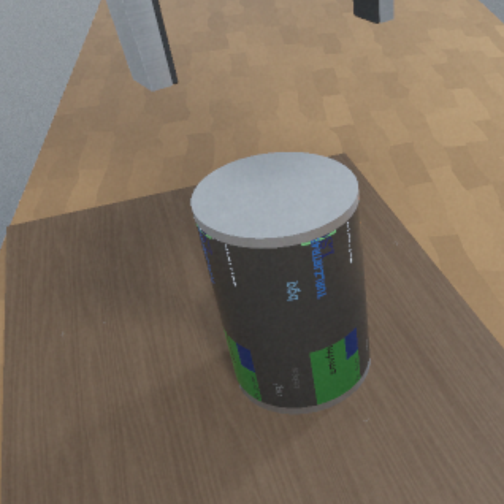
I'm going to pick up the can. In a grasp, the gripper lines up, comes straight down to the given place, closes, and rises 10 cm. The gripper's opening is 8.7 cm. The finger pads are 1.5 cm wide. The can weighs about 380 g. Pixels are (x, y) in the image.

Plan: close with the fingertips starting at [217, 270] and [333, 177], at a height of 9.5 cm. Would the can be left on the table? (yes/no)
no
